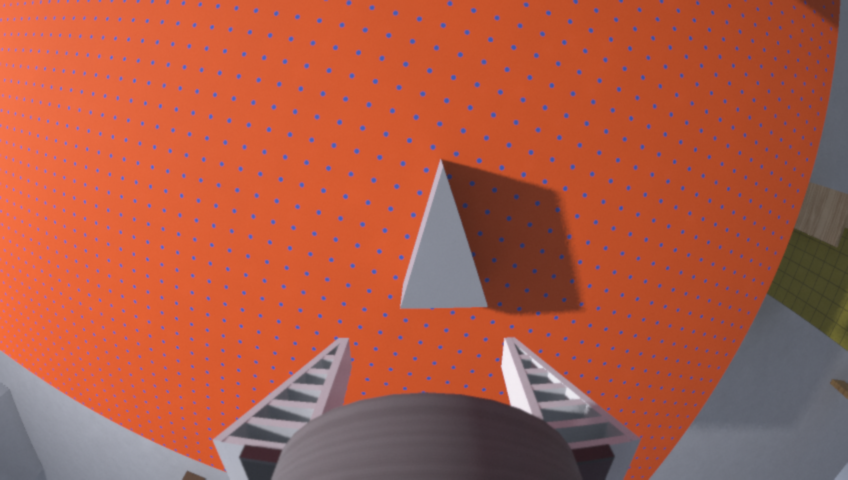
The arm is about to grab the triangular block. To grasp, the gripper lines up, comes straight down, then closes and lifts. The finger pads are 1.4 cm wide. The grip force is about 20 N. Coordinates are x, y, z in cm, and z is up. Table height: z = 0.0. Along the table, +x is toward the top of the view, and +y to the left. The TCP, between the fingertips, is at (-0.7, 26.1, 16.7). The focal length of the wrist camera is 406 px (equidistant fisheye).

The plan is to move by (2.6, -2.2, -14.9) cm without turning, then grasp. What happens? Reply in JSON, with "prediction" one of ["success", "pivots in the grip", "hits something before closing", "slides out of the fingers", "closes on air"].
{"prediction": "success"}

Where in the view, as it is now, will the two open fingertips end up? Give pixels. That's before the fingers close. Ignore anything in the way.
(413, 205) and (498, 205)
